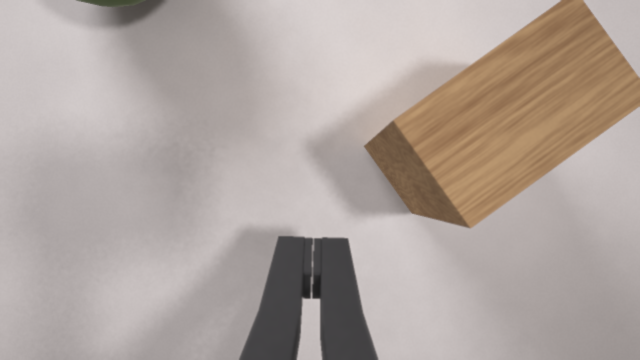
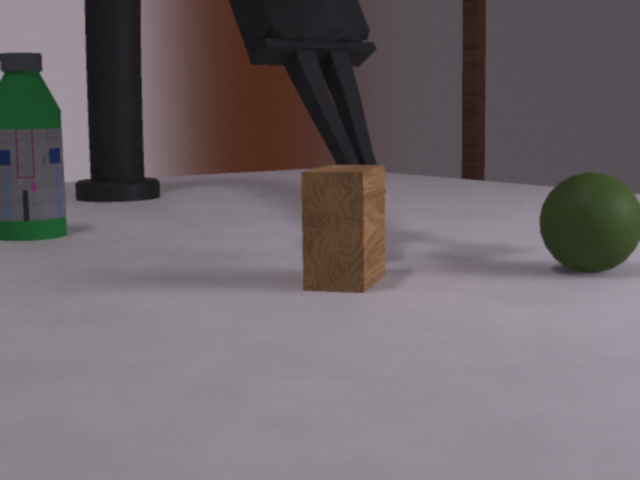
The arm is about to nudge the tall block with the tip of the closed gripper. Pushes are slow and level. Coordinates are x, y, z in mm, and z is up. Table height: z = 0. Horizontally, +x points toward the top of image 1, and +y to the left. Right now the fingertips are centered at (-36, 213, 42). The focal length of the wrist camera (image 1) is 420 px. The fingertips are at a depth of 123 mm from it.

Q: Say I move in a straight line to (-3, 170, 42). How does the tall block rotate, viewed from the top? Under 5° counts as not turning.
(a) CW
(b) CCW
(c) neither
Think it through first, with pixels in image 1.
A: The push goes from (312, 249) to (458, 138).
In image 1, it goes mostly right.
The center of mass is at (475, 127). Projected to the push's height, it's at (488, 121).
The push's line passes through the center of mass.
Pushing right, through the center of mass, slides it with almost no turn.
Answer: c

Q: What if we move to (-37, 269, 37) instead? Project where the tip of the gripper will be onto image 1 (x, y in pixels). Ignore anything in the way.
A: (128, 251)

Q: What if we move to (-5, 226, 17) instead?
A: (276, 152)
